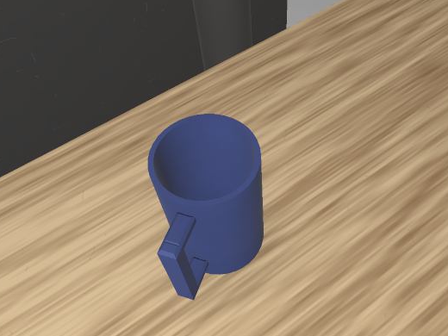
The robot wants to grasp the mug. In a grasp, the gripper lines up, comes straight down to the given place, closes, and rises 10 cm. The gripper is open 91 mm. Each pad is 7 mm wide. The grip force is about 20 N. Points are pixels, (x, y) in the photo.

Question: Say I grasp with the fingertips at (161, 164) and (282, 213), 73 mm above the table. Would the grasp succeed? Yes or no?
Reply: Yes
